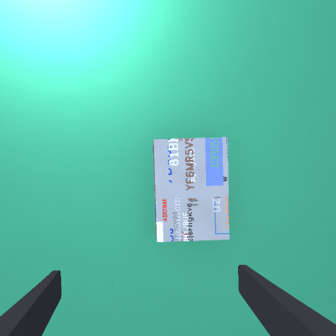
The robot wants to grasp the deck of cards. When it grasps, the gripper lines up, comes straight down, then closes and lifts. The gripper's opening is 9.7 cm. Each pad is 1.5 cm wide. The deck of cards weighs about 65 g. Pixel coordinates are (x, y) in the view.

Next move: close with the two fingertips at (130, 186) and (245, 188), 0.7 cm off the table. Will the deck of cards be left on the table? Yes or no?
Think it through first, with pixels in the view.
Way in: clear.
The fingers overlap it by 0.9 cm from their tips.
Width at the pads: 5.9 cm
Once gripped, the pads press on it head-on.
Weight: about 65 g
Center of mass: (190, 189), 0.1 cm horizontally from the middle of where it's gripped
The pads can hold that.
Answer: No
